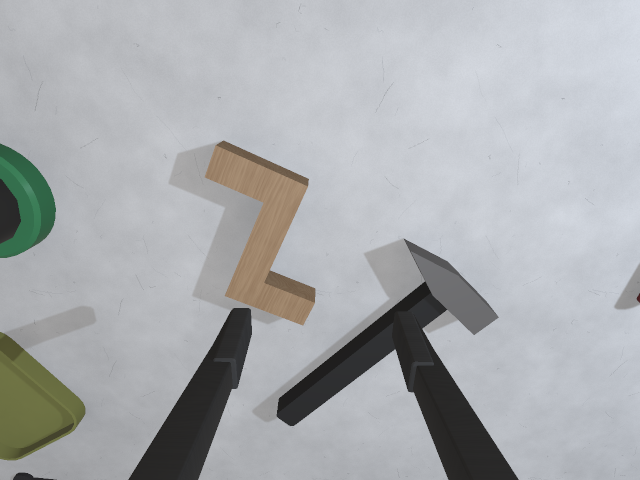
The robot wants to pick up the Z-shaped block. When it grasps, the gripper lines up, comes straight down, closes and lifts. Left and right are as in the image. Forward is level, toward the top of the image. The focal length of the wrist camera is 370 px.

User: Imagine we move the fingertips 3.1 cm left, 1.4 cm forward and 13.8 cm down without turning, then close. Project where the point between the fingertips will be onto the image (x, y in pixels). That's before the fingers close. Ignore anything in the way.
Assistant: (280, 202)

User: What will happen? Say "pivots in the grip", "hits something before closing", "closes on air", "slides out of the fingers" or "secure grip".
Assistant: secure grip
